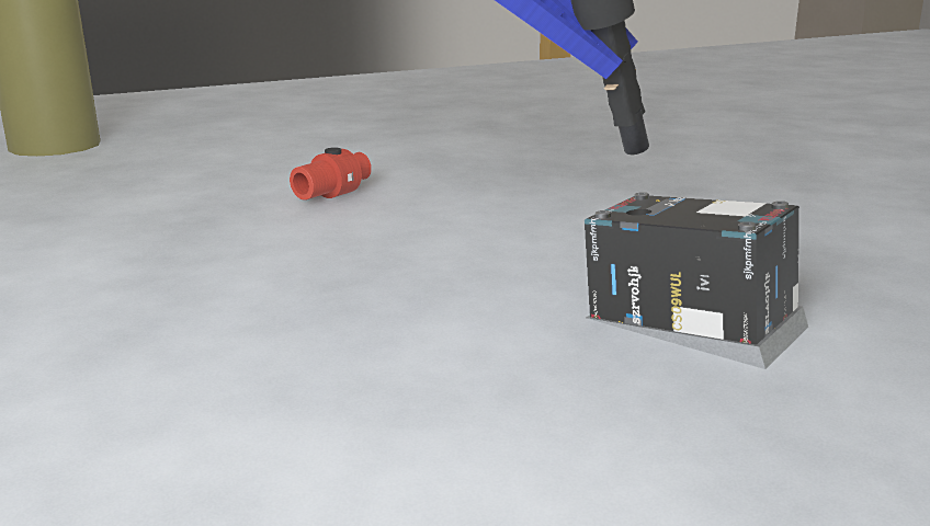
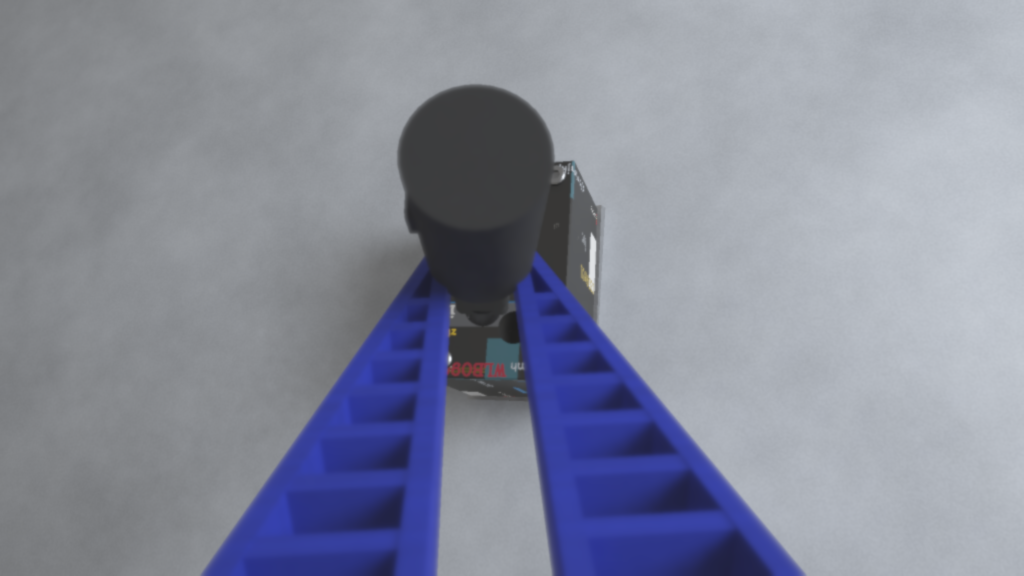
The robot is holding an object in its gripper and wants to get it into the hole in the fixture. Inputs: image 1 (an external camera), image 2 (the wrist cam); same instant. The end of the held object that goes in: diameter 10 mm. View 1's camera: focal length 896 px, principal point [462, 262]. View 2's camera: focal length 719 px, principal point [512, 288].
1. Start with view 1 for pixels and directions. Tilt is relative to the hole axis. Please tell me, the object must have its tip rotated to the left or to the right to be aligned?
To the left.
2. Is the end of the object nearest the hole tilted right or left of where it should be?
right
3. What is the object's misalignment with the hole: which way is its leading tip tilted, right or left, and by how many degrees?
Right, 10 degrees
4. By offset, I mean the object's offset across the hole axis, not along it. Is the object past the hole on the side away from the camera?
Yes
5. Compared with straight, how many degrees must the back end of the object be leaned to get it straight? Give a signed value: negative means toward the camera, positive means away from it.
+16°
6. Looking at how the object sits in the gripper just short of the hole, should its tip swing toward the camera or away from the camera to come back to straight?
Its tip should swing 16° toward the camera.
